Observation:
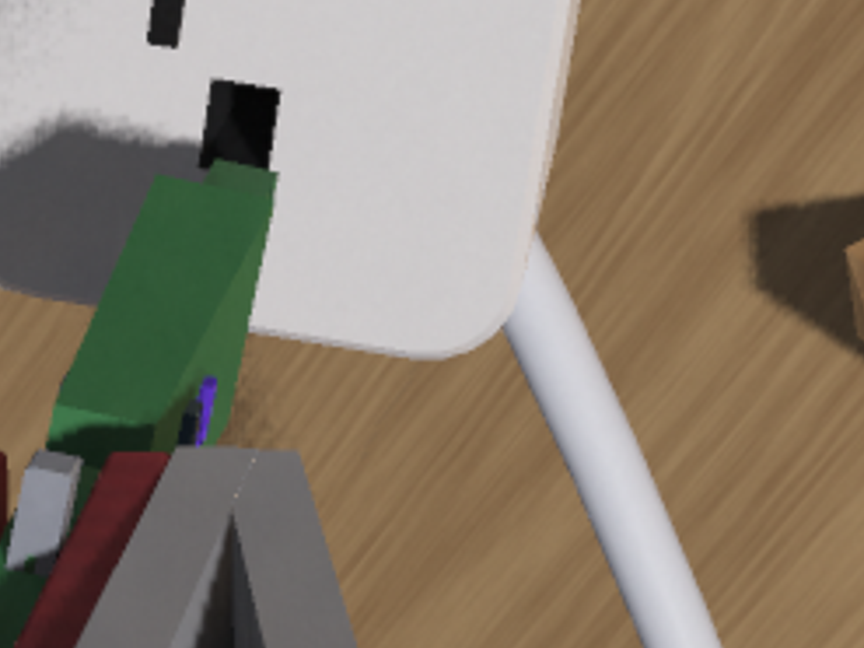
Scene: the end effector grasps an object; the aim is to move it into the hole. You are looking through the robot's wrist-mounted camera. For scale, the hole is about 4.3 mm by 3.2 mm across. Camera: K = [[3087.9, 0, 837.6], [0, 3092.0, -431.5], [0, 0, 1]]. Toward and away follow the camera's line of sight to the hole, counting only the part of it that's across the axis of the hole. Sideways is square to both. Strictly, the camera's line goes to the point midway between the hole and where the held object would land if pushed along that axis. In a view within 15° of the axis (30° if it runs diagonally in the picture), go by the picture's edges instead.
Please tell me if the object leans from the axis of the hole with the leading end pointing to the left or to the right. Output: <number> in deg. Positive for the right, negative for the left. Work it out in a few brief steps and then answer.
Leading end at [239, 206]
20 mm back along its center line: [140, 402]
If it were straight, that would be at [140, 402]
The difference has a component of 0.0 px to the right
At about 27.37 px/mm, that's 0.0 / 27.37 = 0.0 mm
Its back end leans asin(0.0 / 20) = 0° that way
Final answer: 0
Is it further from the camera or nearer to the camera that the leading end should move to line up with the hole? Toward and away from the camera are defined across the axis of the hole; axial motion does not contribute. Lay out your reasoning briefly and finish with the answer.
Leading end at [239, 206], hole at [239, 128]
Gap along the axis ≈ 5.8 mm
Pushed straight in, it lands at [263, 160]
Its miss has a component of 17.4 px further from the camera
Scale that way ≈ 21.37 px/mm
Offset = 17.4 / 21.37 = 0.8 mm
Final answer: Nearer
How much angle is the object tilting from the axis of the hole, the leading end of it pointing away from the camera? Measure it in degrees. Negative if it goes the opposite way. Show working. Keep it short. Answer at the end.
If it were straight, the object would be seen about 23° from end-on
It's seen about 23° from end-on
Its back end leans 23 - 23 = 0°
Final answer: 0
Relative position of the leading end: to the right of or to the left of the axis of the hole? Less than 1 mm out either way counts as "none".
Right
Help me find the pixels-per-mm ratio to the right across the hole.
22.4
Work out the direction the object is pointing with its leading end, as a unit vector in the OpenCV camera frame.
[-0.01, -0.15, 0.99]
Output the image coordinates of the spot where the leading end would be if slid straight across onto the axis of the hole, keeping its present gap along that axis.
[214, 174]
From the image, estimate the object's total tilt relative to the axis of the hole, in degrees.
0
